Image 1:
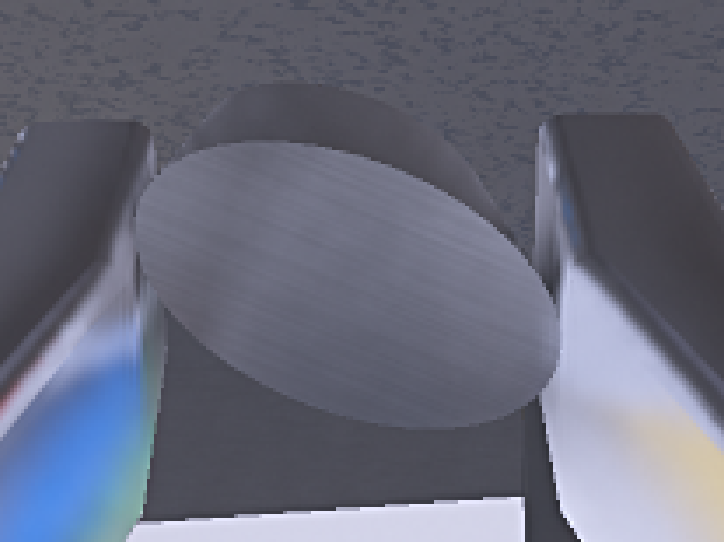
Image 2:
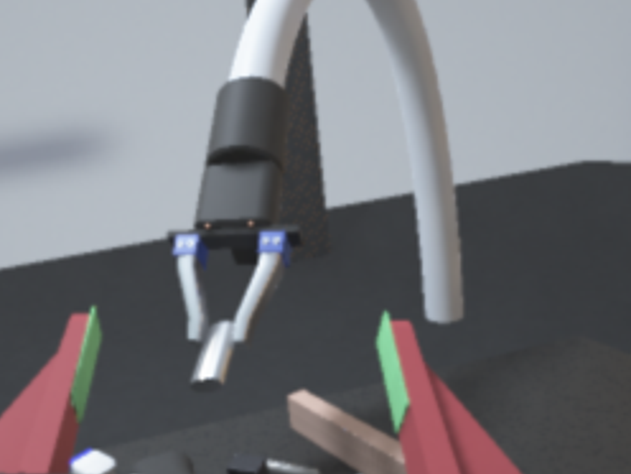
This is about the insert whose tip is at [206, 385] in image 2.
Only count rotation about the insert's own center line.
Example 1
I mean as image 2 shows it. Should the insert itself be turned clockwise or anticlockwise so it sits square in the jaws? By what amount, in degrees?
Clockwise, 23°
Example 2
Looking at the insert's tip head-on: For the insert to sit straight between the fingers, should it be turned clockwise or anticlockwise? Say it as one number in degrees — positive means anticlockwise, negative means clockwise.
-23
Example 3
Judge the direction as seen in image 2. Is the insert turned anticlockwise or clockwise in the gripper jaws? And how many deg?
Anticlockwise, 23°
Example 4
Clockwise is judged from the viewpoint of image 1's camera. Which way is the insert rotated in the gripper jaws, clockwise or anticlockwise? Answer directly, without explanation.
Clockwise
